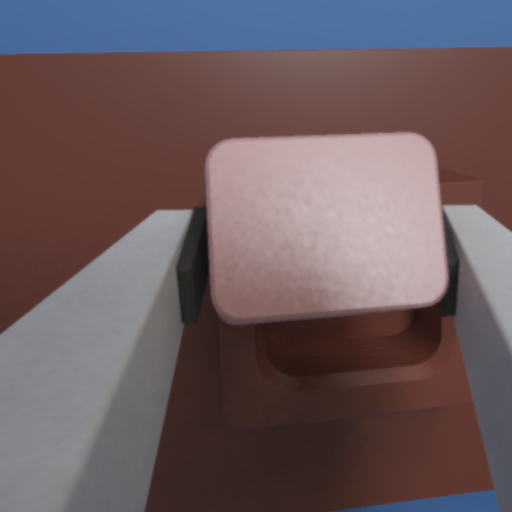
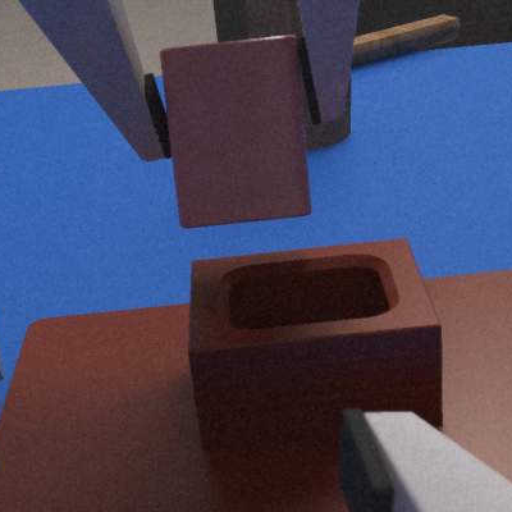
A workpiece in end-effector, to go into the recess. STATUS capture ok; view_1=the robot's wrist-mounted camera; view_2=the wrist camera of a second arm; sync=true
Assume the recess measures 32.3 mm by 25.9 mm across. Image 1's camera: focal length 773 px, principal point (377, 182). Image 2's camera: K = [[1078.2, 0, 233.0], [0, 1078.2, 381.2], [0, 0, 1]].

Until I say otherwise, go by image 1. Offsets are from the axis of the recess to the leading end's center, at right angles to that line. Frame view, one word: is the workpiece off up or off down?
up

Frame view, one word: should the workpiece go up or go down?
down

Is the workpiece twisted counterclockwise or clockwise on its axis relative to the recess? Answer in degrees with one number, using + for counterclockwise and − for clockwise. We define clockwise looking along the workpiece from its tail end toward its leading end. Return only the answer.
0

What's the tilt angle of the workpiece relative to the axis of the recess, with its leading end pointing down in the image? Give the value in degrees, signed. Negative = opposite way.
17

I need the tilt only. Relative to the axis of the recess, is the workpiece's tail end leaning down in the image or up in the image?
Up

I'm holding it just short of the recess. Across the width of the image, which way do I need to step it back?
To the right.
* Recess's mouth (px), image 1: (356, 304)
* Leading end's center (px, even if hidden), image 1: (300, 252)
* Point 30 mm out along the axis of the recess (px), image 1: (395, 360)
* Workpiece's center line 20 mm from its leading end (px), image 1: (314, 237)
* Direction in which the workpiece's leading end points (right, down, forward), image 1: [-0.19, 0.19, 0.96]
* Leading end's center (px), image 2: (245, 217)
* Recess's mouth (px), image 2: (305, 289)
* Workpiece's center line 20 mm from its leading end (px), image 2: (236, 120)
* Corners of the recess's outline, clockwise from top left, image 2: (226, 271), (376, 255), (393, 310), (228, 327)
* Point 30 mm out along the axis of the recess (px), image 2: (294, 148)
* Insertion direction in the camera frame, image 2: [0.11, 0.85, 0.51]
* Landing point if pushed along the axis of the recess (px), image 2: (251, 269)
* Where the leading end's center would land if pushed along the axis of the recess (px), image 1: (293, 239)
